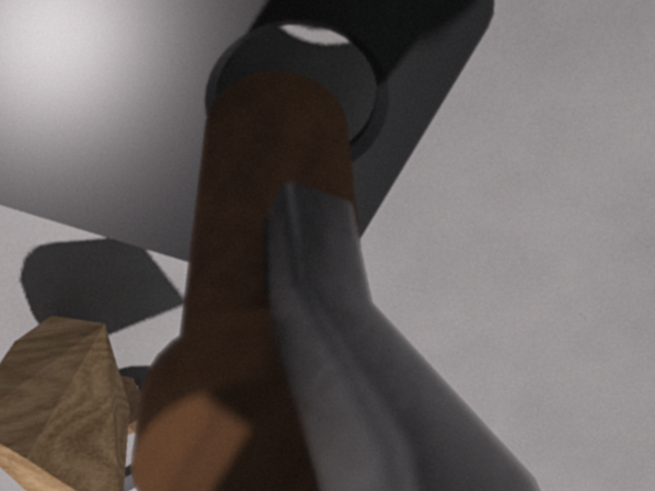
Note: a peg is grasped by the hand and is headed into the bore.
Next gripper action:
Move the peg 4 mm right and 2 mm to the near side. Then slide it straight in.
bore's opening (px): (296, 104)
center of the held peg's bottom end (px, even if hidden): (276, 128)
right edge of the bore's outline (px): (378, 100)
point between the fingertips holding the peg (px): (261, 299)
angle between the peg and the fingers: 1 deg
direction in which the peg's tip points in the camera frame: [-0.01, -0.61, 0.80]
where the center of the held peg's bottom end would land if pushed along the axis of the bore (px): (276, 116)
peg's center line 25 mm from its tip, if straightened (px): (278, 208)
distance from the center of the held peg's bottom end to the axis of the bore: 5 mm
